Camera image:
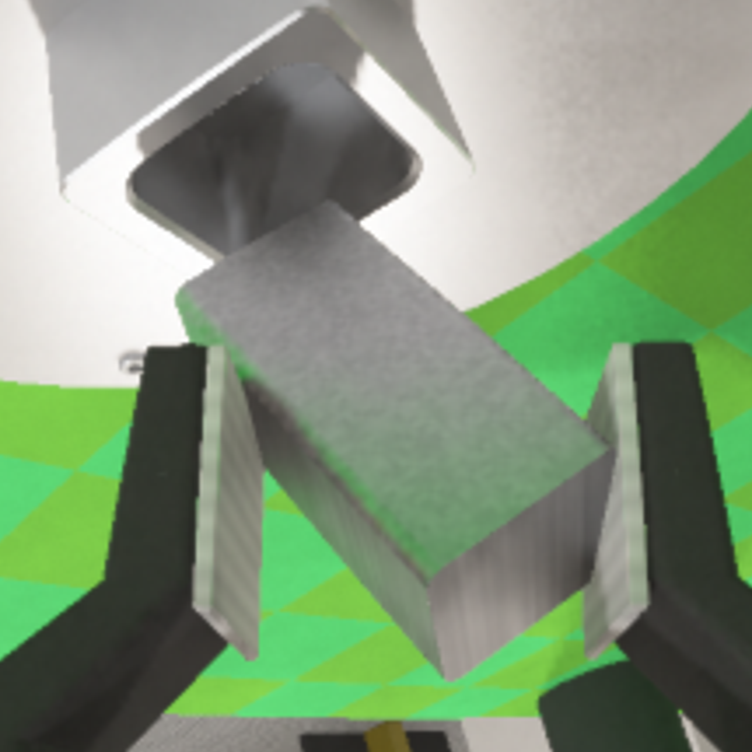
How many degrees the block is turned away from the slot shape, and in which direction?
28.6° clockwise
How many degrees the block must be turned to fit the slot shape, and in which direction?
28.6° counterclockwise
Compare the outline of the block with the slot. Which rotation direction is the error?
Clockwise
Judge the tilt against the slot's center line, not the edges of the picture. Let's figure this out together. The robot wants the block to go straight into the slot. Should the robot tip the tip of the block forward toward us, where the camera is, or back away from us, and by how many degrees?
Forward toward us, 10.3 degrees.
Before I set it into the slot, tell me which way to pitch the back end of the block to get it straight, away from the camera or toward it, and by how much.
Away from the camera by 10.3°
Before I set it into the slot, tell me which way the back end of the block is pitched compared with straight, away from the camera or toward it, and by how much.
Toward the camera by 10.3°
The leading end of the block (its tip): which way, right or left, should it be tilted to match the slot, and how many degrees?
Right, 21.4°
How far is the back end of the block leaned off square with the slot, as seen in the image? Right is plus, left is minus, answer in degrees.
21.4°
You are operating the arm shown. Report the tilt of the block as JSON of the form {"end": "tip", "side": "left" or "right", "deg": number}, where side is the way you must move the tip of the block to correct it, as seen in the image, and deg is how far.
{"end": "tip", "side": "right", "deg": 21.4}
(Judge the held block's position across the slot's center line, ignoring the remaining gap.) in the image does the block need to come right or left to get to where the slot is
right
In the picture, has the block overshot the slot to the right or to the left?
It has overshot to the left.
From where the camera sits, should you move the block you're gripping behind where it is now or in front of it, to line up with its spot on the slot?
In front
